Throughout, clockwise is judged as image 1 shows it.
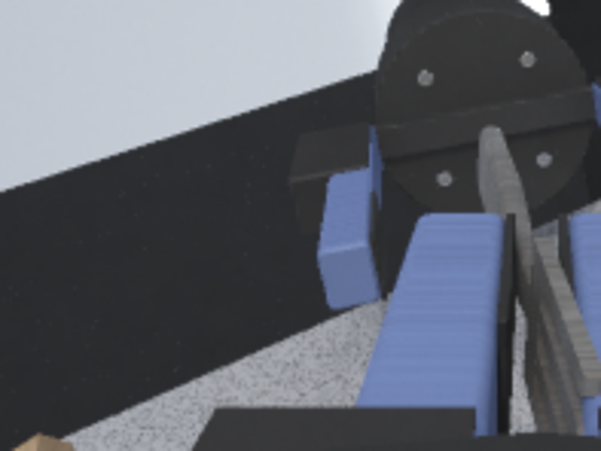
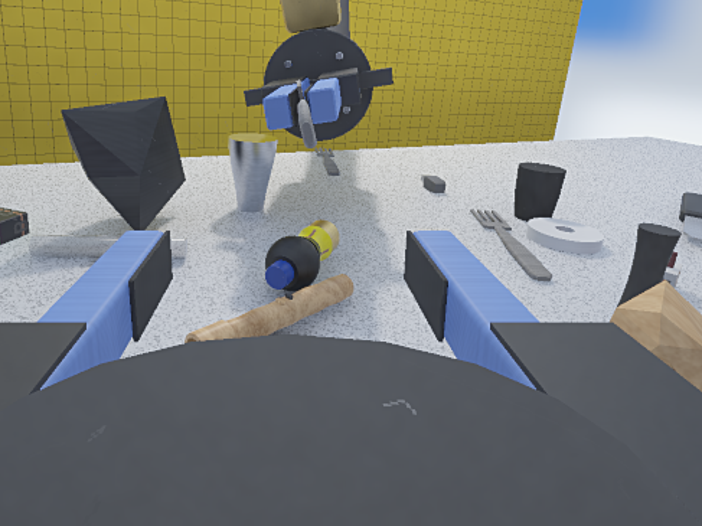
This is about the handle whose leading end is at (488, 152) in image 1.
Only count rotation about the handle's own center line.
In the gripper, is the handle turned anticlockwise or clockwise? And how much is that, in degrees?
clockwise, 4.5°

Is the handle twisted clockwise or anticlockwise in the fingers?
clockwise

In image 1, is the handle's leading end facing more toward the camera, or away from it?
away
